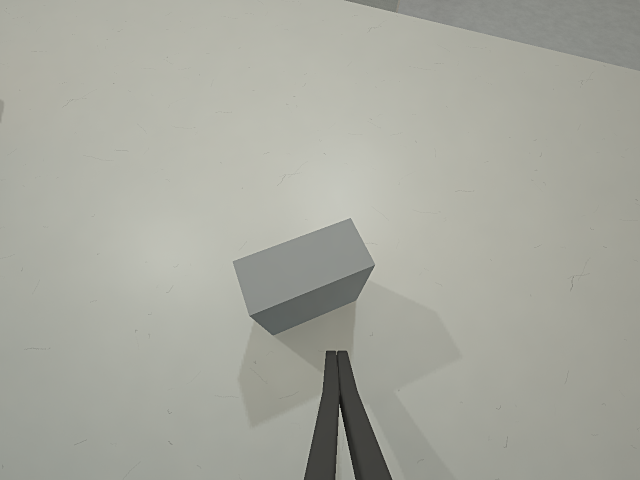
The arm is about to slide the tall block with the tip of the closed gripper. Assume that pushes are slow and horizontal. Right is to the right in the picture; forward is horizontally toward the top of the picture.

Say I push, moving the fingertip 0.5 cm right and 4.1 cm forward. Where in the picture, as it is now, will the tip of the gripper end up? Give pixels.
[342, 283]

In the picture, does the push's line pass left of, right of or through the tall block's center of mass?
Right of it

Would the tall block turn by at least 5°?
Yes.
